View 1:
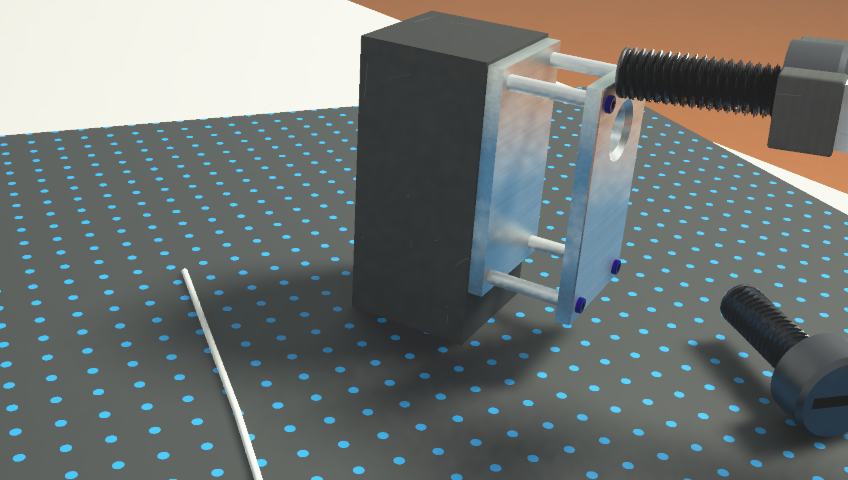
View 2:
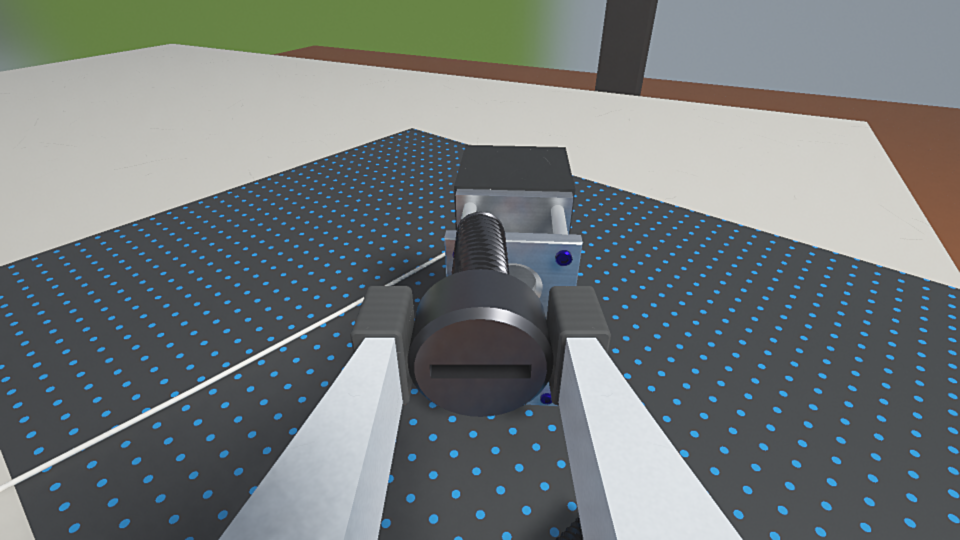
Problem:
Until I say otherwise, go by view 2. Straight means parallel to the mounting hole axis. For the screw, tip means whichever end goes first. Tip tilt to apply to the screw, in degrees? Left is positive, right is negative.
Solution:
-4°
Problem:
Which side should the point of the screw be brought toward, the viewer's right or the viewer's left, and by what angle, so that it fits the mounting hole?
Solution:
The viewer's right, 4°
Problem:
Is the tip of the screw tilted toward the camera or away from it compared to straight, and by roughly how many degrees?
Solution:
Away from the camera, 3°
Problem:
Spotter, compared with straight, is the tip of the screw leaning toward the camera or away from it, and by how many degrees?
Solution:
Away from the camera, 3°
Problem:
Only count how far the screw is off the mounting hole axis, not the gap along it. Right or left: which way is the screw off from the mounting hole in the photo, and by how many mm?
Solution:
Left, 12 mm
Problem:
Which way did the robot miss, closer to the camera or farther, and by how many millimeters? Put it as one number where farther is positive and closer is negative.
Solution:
-21 mm
